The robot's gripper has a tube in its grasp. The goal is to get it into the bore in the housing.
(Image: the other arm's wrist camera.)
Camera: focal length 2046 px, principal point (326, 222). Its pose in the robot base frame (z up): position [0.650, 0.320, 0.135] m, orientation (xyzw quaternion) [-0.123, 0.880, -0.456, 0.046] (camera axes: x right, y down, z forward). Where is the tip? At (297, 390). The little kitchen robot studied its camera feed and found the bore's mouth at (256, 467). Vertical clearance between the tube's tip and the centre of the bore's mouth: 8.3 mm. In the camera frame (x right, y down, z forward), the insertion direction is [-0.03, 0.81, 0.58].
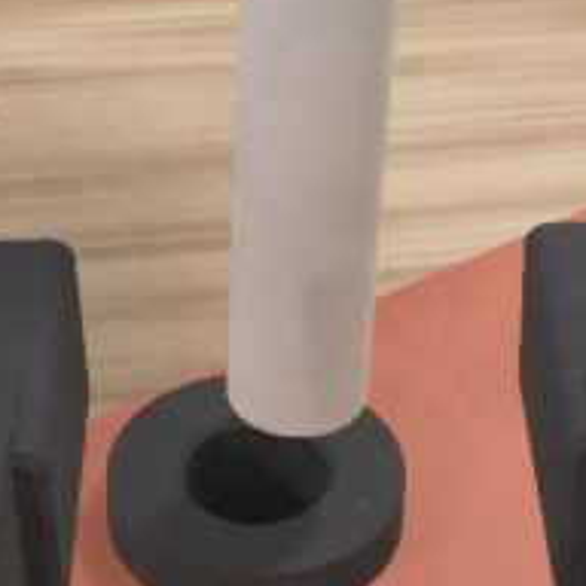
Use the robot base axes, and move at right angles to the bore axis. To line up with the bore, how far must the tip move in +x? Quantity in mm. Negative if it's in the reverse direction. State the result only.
3.0
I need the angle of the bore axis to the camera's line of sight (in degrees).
48
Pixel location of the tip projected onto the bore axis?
(257, 381)
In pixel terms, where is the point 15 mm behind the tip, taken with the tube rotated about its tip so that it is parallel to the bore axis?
(302, 219)
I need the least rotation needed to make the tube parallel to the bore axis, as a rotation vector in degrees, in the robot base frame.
[0, 1, 0]
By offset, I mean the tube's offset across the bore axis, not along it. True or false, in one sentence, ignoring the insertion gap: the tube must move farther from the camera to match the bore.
True, it must move farther from the camera.
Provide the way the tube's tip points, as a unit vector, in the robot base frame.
[0.02, 0.01, -1.00]
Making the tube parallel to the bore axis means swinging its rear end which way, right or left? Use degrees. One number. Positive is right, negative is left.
-1
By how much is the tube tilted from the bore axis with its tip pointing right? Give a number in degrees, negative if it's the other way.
-1
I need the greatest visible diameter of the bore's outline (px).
146
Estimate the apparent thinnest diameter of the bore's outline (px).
99
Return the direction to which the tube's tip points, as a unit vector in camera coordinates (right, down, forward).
[-0.05, 0.81, 0.58]
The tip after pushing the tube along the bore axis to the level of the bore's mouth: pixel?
(294, 476)
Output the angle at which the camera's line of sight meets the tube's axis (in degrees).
50
